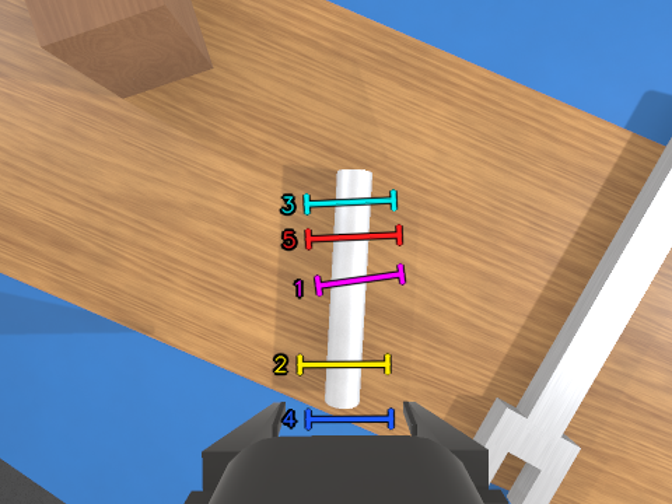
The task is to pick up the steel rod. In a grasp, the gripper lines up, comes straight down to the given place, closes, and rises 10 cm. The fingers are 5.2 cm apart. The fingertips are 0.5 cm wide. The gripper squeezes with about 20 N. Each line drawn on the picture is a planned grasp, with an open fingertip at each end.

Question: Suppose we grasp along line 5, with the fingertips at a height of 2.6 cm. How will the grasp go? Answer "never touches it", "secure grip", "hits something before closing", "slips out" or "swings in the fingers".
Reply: never touches it
